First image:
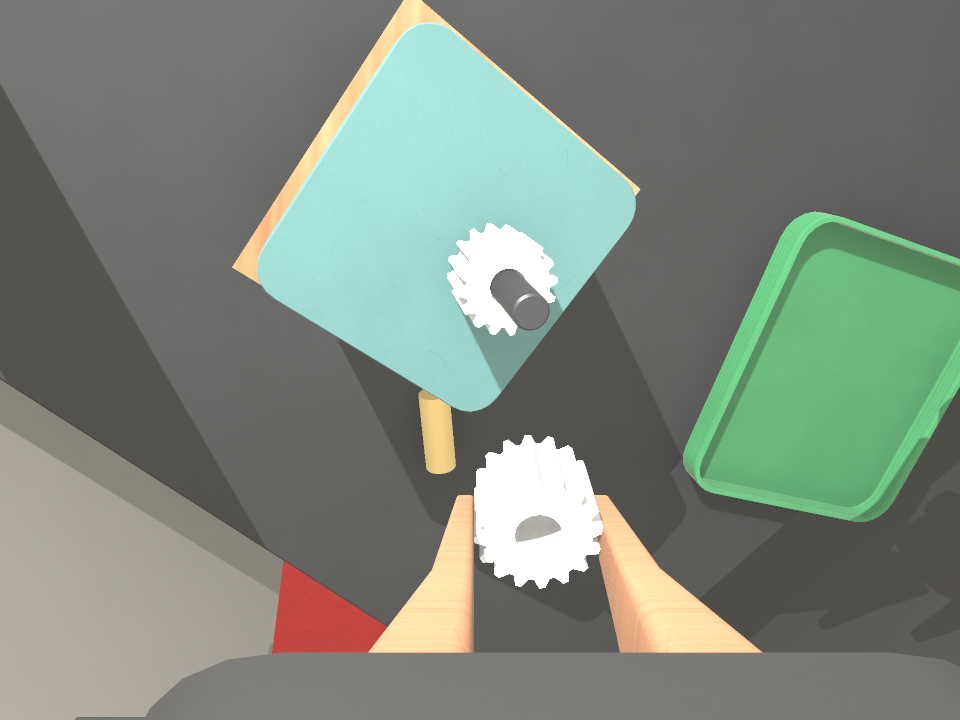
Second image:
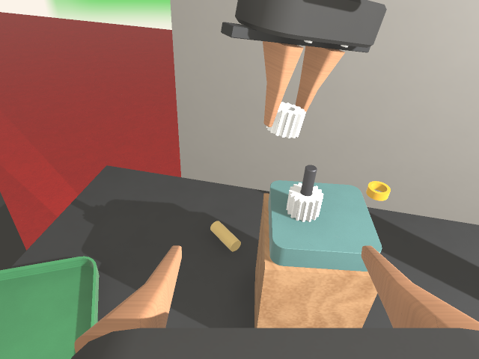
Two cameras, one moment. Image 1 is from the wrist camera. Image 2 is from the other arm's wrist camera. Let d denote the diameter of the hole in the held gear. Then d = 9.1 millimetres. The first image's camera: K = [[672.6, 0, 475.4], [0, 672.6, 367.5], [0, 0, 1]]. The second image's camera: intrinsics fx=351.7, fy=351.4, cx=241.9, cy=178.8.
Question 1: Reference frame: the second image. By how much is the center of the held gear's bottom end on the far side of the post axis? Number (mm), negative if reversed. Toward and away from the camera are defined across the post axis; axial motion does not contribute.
25.9
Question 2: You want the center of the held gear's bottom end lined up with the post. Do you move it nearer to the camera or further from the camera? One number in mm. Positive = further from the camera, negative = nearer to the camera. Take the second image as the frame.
-25.9
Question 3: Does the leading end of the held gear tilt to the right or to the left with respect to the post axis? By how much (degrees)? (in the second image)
7.8 degrees left
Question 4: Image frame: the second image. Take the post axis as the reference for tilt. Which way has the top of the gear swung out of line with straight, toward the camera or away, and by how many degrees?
Away from the camera, 7.3°
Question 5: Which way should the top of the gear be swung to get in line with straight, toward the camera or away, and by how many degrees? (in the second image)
Toward the camera, 7.3°
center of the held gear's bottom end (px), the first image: (531, 486)
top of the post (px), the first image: (531, 312)
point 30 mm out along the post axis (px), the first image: (577, 363)
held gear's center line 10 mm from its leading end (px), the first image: (535, 512)
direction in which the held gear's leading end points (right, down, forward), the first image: [0.00, -0.36, 0.93]
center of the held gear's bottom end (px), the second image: (282, 131)
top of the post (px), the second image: (311, 167)
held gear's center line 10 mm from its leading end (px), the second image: (286, 118)
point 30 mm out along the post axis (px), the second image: (319, 129)
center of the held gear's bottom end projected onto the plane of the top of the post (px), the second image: (280, 144)
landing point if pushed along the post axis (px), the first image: (518, 460)
